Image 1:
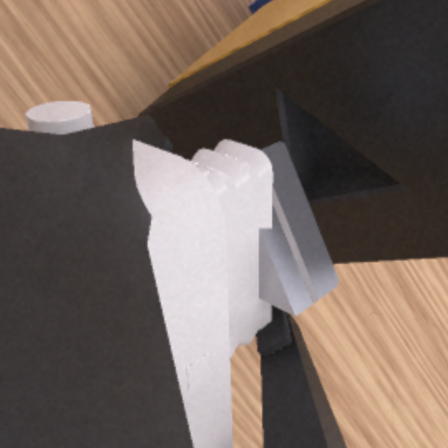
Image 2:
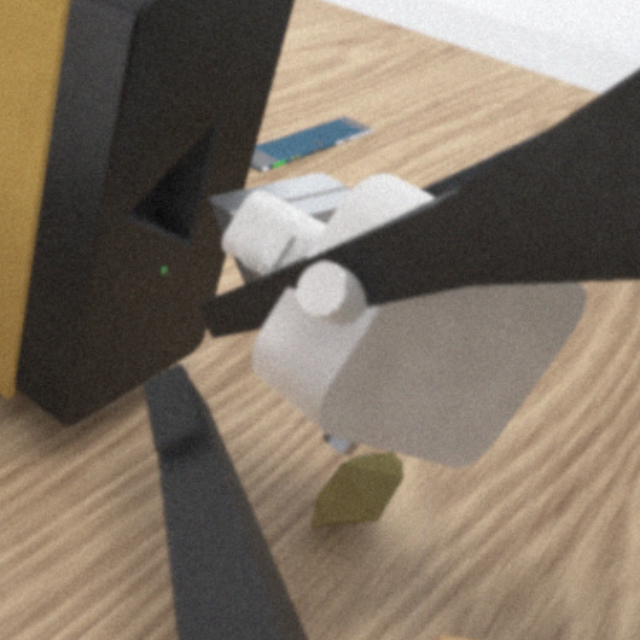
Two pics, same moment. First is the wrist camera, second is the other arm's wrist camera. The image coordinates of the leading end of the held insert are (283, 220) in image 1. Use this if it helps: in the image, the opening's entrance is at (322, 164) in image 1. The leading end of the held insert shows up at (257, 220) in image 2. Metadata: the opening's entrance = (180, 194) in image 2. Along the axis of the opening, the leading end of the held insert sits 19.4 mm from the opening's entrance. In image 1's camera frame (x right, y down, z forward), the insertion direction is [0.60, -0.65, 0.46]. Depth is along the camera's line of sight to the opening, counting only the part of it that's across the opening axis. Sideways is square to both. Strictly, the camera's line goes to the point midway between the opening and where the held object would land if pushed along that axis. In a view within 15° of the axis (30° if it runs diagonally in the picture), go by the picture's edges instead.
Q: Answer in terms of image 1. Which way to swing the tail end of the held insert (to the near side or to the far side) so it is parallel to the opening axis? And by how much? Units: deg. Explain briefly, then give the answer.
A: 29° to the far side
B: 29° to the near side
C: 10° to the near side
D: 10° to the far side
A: If it were straight, the held insert would be seen about 56° from end-on
It's seen about 46° from end-on
Its tail end leans 56 - 46 = 10° to the near side, so its tip points to the far side
Answer: D

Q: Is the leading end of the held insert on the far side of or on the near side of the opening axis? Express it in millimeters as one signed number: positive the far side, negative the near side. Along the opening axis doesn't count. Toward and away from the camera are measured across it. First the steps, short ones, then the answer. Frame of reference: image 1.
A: Image 1: tip at (283, 220), opening at (322, 164)
Image 2: tip at (257, 220), opening at (180, 194)
Let g be the gap along the axis, d the offset away from image 1's camera, and s the offset to the right in image 1
s ≈ 1.8 mm
In image 1 it looks 13.6 mm out along the axis: 0.77 g + 0.64 d - 0.01 s = 13.6
In image 2 it looks -2.5 mm across the axis (down is positive): 0.58 d - 0.82 s = -2.5
Solving: g = 19.2 mm, d = -1.8 mm
Answer: -1.8

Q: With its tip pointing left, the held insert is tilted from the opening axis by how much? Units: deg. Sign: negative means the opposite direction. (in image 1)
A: -14

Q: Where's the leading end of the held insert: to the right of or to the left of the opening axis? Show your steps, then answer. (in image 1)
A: Tip at (283, 220), opening at (322, 164)
Gap along the axis ≈ 19.4 mm
Pushed straight in, it lands at (332, 165)
Its miss has a component of 8.0 px right
Scale that way ≈ 4.54 px/mm
Offset = 8.0 / 4.54 = 1.8 mm
Answer: right

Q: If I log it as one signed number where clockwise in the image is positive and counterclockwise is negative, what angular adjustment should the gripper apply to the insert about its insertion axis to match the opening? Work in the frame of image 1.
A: -27°

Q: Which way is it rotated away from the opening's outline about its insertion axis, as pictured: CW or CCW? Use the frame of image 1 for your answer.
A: CW
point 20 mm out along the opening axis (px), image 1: (271, 220)
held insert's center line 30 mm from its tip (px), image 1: (175, 281)
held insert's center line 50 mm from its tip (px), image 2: (447, 345)
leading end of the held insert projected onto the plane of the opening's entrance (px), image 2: (185, 183)

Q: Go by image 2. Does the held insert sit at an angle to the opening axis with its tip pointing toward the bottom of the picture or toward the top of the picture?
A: up

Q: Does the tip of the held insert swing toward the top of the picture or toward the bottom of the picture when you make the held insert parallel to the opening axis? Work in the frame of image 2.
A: down
